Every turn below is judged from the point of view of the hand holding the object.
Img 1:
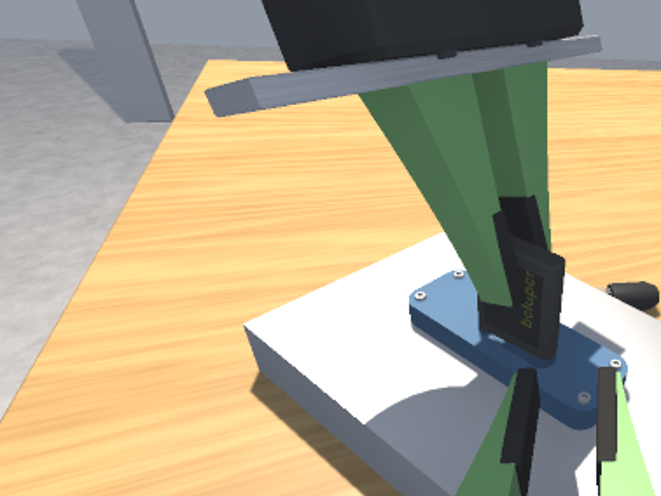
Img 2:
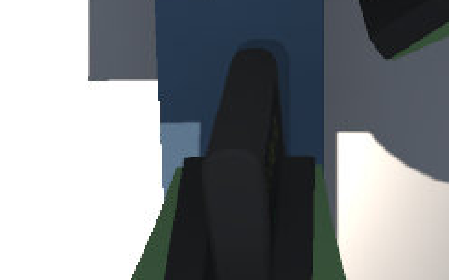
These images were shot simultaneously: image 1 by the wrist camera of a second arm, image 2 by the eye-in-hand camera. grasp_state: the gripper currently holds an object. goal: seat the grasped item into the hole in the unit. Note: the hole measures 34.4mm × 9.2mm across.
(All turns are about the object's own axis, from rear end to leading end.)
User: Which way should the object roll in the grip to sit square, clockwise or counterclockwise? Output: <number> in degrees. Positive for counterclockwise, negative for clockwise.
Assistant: -4
